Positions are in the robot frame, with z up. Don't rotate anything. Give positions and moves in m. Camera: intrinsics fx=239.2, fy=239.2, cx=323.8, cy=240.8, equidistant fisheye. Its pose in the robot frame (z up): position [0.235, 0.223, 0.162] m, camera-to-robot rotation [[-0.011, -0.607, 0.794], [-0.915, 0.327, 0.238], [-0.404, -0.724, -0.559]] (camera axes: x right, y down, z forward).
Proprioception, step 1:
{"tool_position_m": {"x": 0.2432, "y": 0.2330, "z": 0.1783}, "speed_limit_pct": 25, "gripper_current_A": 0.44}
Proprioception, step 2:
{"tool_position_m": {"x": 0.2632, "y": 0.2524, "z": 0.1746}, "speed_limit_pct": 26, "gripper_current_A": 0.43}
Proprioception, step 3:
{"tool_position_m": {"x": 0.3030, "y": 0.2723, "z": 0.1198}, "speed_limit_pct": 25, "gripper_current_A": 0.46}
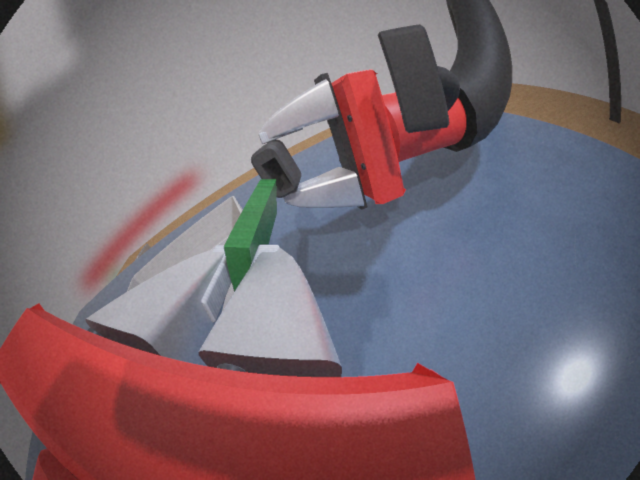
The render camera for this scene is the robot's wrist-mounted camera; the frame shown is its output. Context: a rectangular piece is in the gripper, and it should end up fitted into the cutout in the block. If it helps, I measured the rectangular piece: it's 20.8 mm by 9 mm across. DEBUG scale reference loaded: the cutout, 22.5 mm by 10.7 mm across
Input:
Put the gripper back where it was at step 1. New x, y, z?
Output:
{"x": 0.2432, "y": 0.2330, "z": 0.1783}
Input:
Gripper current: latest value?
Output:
0.46 A
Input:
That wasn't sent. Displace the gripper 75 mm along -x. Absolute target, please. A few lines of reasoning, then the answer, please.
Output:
Now at {"x": 0.3030, "y": 0.2723, "z": 0.1198}
Move by {"x": -0.0750, "y": 0.0000, "z": 0.0000}
x: 0.3030 - 0.0750 = 0.2280
y: 0.2723 + 0.0000 = 0.2723
z: 0.1198 + 0.0000 = 0.1198
Answer: {"x": 0.2280, "y": 0.2723, "z": 0.1198}
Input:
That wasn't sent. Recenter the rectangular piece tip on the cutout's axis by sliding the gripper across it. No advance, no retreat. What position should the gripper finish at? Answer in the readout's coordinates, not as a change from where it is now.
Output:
{"x": 0.3033, "y": 0.2686, "z": 0.1245}
